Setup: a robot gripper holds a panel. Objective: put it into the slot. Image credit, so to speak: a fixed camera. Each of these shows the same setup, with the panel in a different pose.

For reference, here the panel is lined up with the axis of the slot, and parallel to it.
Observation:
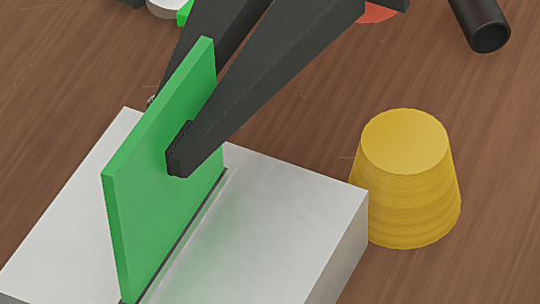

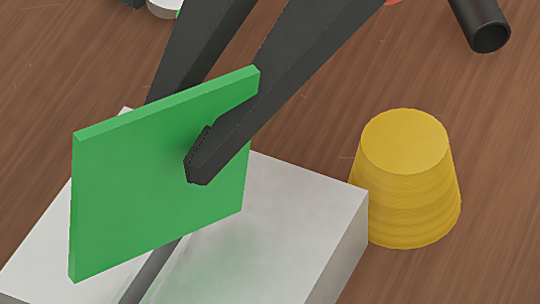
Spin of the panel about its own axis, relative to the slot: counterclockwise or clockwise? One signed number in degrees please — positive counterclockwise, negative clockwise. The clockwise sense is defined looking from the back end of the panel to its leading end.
-30
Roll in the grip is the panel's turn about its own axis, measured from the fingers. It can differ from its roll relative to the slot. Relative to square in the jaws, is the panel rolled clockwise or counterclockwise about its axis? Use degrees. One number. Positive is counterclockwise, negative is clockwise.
-29
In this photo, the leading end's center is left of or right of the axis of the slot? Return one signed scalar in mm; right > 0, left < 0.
-6.4
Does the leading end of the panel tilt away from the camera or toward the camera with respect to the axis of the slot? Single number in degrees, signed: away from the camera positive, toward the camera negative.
-2
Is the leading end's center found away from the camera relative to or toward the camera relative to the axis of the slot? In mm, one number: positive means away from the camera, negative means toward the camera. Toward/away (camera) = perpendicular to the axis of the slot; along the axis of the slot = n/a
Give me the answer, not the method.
-9.3
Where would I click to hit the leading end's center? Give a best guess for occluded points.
(157, 242)
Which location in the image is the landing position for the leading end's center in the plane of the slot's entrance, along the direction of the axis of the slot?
(159, 257)
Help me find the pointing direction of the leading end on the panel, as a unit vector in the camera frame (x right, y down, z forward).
[-0.19, 0.74, 0.64]
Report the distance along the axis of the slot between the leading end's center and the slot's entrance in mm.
8.3 mm

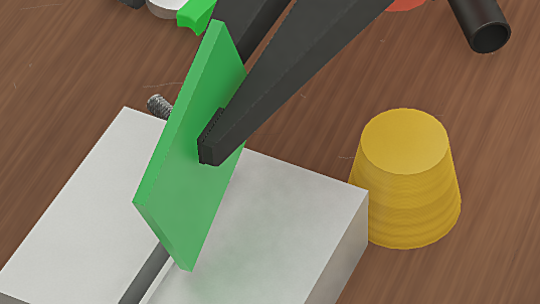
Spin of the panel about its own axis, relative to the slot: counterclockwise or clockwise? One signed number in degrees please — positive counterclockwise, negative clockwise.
+3
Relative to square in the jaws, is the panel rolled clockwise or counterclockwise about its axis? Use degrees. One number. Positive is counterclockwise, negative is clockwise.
+3
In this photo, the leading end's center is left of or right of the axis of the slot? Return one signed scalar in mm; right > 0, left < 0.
+18.0
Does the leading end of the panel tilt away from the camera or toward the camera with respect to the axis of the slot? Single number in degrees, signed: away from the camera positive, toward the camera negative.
+17
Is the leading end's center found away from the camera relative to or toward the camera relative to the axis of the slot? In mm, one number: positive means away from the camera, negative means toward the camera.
+10.0
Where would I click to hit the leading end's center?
(221, 185)
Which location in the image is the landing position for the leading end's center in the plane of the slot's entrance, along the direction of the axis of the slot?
(223, 205)
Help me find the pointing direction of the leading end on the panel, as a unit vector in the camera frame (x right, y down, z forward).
[0.06, 0.43, 0.90]
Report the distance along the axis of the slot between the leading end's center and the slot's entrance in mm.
11.4 mm

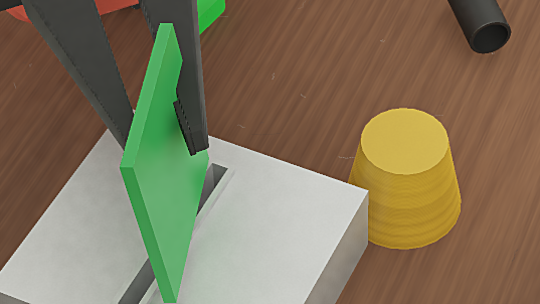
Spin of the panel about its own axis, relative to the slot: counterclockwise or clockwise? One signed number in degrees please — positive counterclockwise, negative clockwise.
+19
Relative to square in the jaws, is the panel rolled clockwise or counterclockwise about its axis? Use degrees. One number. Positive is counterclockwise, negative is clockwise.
-25
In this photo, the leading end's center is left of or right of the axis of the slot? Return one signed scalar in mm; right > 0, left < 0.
+4.6
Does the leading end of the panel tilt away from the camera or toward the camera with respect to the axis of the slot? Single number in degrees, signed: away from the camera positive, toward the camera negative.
-4
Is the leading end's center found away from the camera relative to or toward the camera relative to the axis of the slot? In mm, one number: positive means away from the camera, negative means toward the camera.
+0.4
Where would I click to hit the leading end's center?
(187, 228)
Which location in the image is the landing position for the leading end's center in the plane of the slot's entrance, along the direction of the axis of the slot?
(187, 230)
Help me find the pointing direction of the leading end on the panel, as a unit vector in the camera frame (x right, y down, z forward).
[0.07, 0.73, 0.68]
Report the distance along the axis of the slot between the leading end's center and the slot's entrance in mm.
1.5 mm

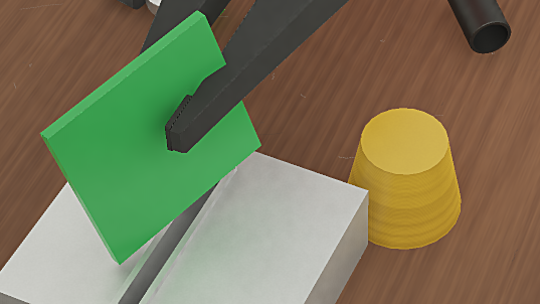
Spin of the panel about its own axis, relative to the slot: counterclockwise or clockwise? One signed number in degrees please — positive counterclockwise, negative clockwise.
-23
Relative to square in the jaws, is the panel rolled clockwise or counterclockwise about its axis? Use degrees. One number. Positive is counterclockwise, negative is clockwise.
-23
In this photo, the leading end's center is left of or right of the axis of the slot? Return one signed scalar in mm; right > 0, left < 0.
+6.1
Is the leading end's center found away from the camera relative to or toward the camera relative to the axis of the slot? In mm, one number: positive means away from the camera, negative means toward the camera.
+8.6
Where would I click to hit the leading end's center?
(188, 201)
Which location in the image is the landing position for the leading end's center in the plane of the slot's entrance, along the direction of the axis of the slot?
(189, 212)
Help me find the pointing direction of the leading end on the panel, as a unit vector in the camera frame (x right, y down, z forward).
[0.18, 0.68, 0.71]
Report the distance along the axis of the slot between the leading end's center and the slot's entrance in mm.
6.2 mm
